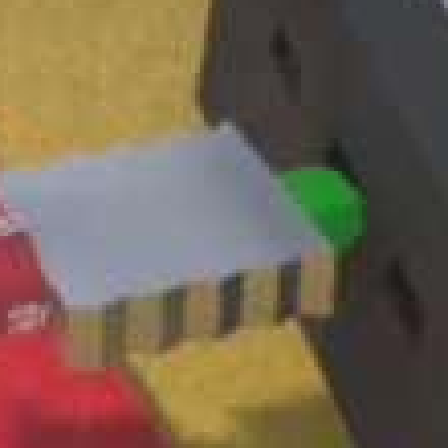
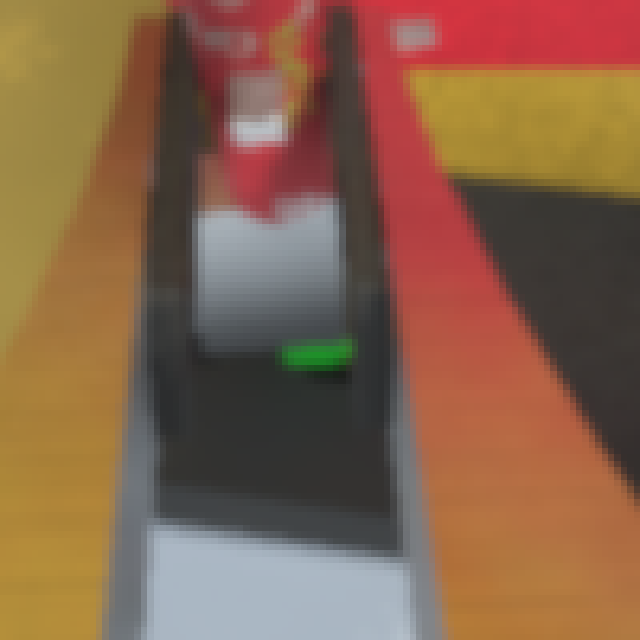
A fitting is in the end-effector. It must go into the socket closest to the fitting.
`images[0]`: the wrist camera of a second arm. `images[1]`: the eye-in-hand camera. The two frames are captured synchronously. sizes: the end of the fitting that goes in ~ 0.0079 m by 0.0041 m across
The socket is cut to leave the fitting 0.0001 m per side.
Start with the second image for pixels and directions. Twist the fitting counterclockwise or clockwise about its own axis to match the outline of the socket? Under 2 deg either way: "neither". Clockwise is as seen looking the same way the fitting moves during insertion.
Clockwise
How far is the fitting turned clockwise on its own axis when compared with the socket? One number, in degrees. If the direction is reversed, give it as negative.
-10.2
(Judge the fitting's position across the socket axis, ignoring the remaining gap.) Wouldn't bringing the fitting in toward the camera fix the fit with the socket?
Yes
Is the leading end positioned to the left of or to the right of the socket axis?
Left
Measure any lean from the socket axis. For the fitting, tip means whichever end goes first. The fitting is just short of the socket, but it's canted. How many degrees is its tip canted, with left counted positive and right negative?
-5.1°
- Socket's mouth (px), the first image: (343, 175)
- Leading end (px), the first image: (347, 199)
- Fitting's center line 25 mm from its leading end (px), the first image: (64, 262)
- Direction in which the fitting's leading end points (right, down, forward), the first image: [0.92, -0.18, 0.34]
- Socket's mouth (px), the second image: (340, 360)
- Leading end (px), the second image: (316, 349)
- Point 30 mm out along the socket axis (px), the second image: (339, 181)
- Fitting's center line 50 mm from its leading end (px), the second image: (250, 10)
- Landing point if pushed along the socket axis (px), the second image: (316, 351)
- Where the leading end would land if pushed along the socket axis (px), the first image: (352, 198)
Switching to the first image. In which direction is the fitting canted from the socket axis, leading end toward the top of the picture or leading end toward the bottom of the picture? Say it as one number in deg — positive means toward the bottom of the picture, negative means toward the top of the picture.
-3.8
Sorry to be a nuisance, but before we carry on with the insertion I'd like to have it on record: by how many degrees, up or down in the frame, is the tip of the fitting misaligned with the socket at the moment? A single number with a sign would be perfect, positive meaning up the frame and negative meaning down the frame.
+3.8°
